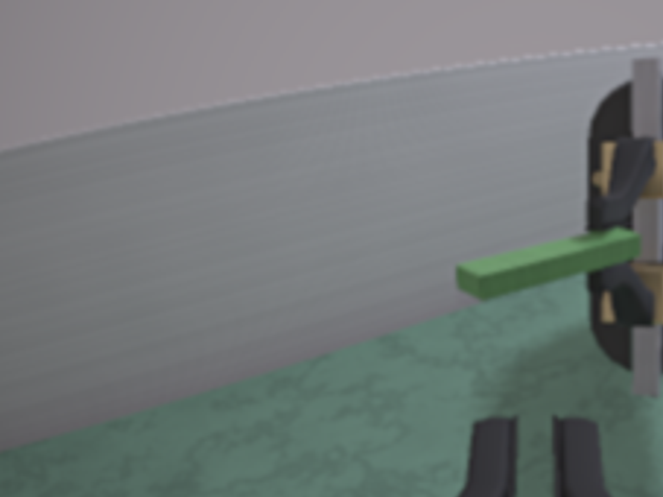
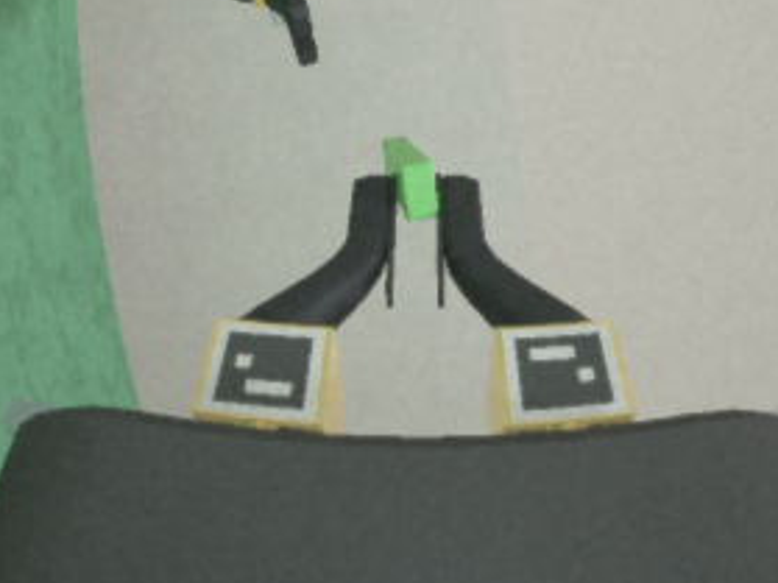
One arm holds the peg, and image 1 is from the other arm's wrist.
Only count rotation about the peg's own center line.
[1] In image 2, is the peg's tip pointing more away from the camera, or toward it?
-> Away
